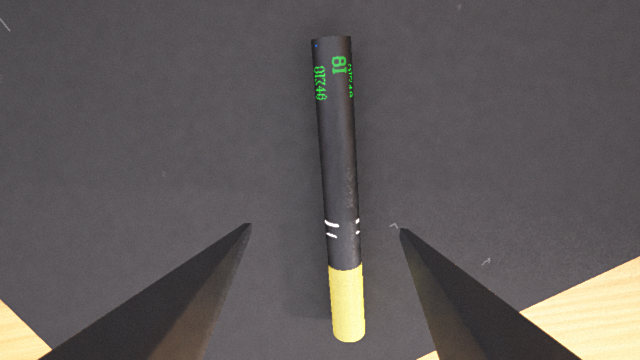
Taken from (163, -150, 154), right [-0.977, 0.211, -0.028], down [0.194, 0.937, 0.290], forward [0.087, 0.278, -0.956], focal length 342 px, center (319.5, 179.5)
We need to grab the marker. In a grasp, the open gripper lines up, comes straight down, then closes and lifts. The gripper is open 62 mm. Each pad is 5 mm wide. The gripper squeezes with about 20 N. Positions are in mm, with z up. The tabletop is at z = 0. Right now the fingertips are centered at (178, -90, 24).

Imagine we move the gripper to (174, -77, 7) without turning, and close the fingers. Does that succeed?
Yes

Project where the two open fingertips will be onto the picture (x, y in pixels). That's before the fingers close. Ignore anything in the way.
(275, 235) and (405, 240)
